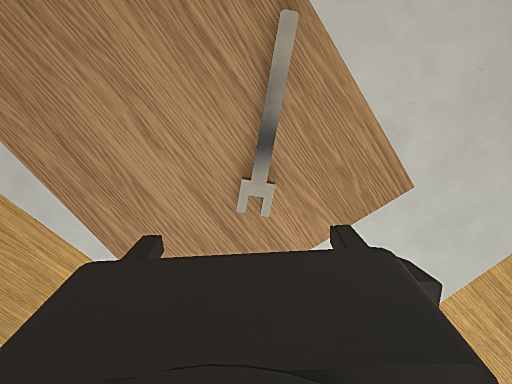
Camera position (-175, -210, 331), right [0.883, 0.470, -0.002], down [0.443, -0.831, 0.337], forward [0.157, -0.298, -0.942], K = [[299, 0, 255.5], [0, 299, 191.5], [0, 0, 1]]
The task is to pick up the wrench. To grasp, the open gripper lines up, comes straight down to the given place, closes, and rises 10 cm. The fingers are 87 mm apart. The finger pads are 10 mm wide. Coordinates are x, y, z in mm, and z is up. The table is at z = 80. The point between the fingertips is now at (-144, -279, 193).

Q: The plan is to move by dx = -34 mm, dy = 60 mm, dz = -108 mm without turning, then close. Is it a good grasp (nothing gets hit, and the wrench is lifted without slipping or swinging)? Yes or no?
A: Yes
